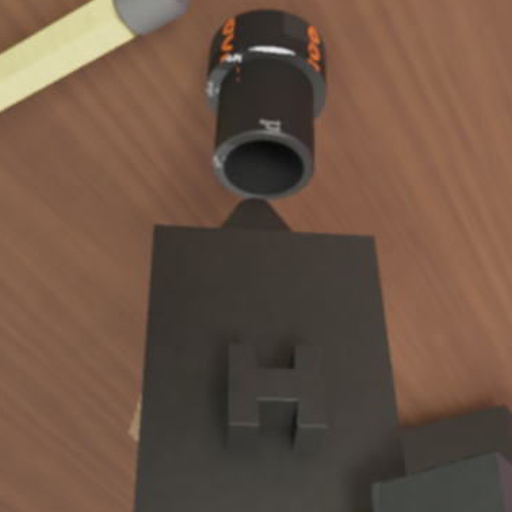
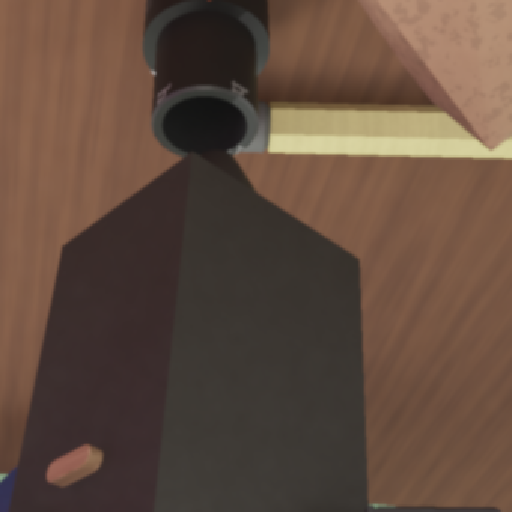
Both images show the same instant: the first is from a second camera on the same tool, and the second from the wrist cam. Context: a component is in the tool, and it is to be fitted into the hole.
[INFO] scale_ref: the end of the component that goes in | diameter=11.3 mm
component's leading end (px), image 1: (253, 210)
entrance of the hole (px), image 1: (263, 168)
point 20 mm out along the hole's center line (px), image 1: (259, 277)
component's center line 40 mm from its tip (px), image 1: (259, 465)
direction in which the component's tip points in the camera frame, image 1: [-0.04, -0.73, 0.68]
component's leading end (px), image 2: (217, 163)
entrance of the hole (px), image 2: (204, 126)
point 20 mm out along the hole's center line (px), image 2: (202, 242)
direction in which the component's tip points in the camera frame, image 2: [0.07, -0.75, 0.66]
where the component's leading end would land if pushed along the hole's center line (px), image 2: (217, 125)
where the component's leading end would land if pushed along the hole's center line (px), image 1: (255, 174)
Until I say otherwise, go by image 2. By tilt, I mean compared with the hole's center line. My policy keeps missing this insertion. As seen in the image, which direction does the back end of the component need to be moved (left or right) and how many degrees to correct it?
Right, 3 degrees
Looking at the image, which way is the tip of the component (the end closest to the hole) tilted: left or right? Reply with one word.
right
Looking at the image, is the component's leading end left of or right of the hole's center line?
right
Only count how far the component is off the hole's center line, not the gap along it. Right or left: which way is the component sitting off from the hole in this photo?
right
